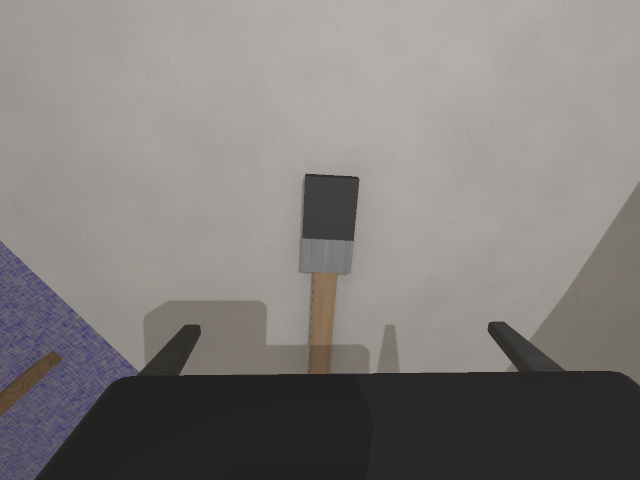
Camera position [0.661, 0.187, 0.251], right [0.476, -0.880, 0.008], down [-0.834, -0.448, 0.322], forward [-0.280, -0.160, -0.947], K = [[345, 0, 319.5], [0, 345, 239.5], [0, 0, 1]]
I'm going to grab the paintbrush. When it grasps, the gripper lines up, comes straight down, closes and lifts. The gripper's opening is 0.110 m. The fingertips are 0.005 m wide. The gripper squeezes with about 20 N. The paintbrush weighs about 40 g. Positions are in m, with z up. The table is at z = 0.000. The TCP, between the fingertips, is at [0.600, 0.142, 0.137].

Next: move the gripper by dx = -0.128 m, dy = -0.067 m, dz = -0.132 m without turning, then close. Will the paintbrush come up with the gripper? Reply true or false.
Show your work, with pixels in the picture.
Open fingertips: [264, 386] and [389, 384]
Their height above the table: 0.005 m
Way in: clear.
The fingers overlap it by 0.007 m from their tips.
Width at the pads: 0.017 m
Once gripped, the pads press on it head-on.
Weight: about 40 g
Center of mass: [324, 280], 0.102 m horizontally from the middle of where it's gripped
The pads can hold that.
Answer: true

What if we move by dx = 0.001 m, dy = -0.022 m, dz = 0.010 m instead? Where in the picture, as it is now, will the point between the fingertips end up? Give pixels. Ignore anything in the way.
[402, 366]

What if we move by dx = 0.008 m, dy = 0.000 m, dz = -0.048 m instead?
[345, 262]
